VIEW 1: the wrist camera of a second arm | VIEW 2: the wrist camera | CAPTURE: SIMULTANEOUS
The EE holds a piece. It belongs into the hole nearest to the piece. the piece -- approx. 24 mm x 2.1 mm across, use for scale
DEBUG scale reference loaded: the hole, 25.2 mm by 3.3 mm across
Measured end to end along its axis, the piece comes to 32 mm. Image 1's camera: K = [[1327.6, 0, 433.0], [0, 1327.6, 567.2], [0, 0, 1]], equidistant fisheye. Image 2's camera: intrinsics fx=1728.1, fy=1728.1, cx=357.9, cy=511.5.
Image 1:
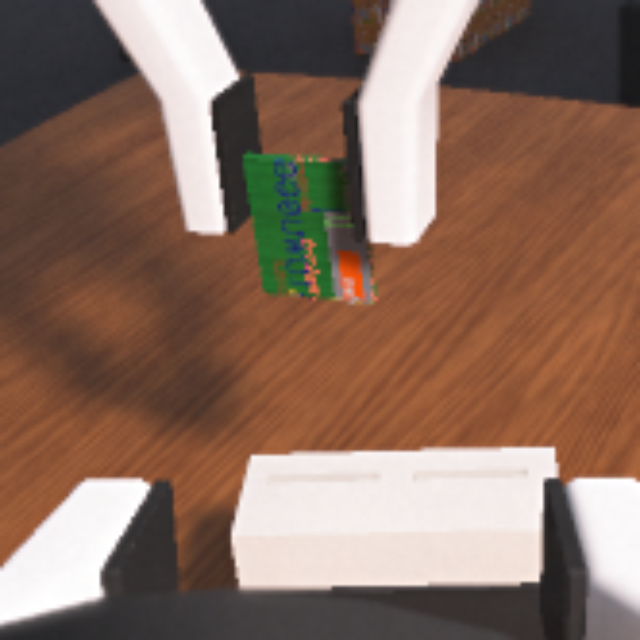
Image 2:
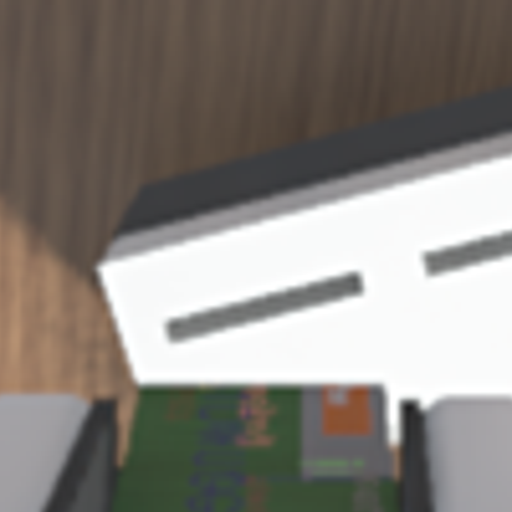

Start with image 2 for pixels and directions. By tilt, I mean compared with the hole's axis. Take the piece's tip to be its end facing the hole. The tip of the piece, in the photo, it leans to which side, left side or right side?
left
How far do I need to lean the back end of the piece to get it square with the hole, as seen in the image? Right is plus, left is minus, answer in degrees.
-2.4°
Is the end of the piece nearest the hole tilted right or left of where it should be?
left
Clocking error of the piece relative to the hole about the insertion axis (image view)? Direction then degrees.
CW 15.0 deg
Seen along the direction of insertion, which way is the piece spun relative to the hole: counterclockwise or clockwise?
It's spun clockwise.
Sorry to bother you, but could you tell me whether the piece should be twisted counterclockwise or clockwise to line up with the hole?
Counterclockwise
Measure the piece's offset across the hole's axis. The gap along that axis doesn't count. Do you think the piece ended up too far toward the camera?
Yes
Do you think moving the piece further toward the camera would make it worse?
Yes
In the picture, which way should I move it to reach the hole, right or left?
left
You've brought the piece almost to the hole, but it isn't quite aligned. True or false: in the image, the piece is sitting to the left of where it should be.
False
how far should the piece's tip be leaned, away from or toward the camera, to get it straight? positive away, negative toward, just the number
+5.8°
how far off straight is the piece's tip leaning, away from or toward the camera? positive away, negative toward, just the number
-5.8°
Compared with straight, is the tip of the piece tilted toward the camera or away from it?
The tip is tilted 5.8° toward the camera.
